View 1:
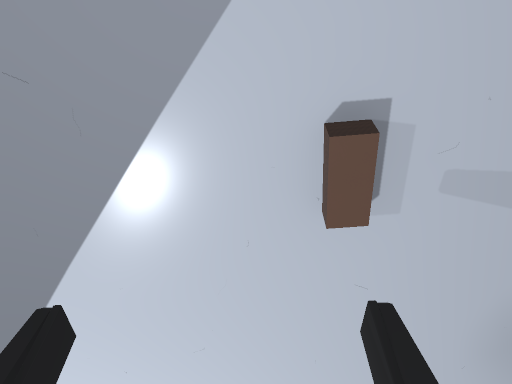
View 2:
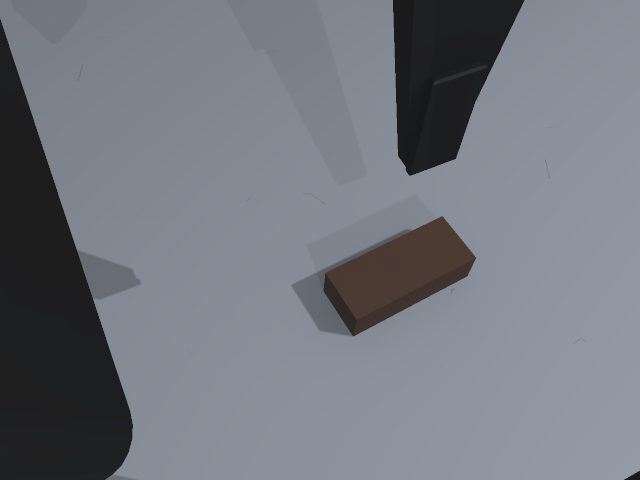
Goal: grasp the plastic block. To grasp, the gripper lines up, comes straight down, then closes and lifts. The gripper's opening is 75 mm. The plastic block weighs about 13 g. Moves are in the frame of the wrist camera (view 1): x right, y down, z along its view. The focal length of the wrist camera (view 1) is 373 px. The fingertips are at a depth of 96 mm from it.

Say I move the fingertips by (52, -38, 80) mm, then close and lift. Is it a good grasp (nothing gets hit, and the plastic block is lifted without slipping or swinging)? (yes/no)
yes
